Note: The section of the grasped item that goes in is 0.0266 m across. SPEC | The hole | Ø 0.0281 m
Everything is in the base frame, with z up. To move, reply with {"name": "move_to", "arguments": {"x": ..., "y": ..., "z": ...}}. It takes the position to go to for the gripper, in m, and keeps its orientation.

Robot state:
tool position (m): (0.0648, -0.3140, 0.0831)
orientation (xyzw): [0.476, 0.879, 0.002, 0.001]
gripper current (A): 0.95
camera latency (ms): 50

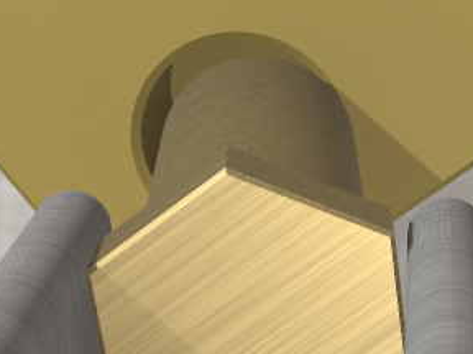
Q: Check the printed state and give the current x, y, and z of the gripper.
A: (0.0648, -0.3140, 0.0831)
